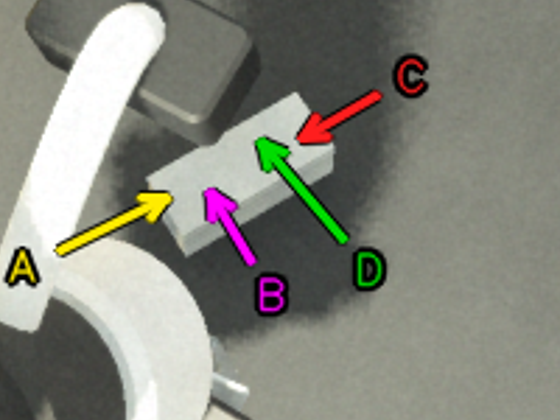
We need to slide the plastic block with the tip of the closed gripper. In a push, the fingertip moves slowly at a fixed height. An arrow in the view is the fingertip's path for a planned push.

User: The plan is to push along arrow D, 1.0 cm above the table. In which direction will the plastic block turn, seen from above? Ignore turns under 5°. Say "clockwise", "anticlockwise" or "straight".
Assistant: anticlockwise
